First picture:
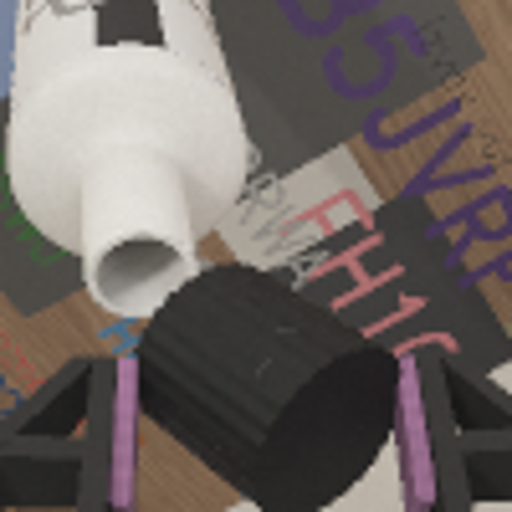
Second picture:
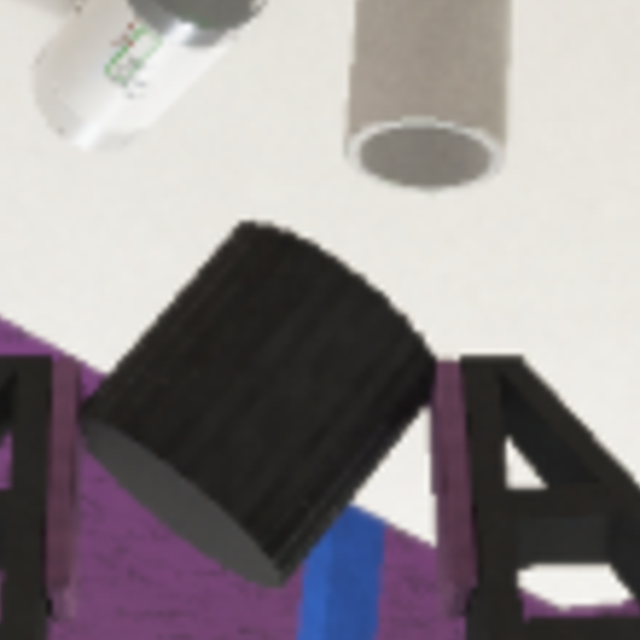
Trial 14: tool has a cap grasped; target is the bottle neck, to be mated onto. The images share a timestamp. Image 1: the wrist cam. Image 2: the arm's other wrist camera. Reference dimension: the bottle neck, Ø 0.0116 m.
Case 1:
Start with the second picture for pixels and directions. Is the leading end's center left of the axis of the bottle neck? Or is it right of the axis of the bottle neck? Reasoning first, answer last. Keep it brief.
Leading end at (335, 309), bottle neck at (424, 157)
Gap along the axis ≈ 12.1 mm
Pushed straight on, it lands at (350, 151)
Its miss has a component of 74.8 px left
Scale that way ≈ 14.22 px/mm
Offset = 74.8 / 14.22 = 5.3 mm
So: Left

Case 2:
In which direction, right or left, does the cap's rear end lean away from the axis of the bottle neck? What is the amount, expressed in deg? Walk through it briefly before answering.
Leading end at (335, 309)
10 mm back along its center line: (244, 421)
If it were straight, that would be at (322, 449)
The difference has a component of 81.0 px left
At about 15.3 px/mm, that's 81.0 / 15.3 = 5.3 mm
Its rear end leans asin(5.3 / 10) = 32° that way, so its leading end points right
So: 32° left

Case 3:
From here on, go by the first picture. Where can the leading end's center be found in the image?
(206, 345)

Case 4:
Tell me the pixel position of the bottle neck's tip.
(141, 275)

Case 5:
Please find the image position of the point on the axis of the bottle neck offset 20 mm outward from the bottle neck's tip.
(157, 404)

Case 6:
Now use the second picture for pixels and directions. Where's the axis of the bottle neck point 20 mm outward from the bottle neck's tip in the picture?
(405, 426)

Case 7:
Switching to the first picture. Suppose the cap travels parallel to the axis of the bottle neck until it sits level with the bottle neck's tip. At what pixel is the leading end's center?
(192, 271)

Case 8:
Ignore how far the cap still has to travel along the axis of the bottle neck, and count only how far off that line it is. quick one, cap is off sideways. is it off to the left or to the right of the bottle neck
to the right

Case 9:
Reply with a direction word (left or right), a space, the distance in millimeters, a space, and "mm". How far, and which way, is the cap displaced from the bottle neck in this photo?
right 5.2 mm
